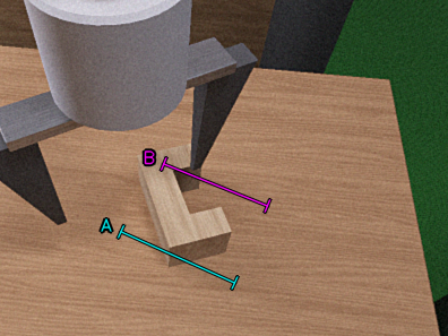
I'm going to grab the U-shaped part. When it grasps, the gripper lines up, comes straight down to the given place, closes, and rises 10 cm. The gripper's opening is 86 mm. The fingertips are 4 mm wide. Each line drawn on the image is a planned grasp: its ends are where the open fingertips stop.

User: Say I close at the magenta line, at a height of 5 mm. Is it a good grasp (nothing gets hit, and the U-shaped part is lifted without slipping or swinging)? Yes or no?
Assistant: No
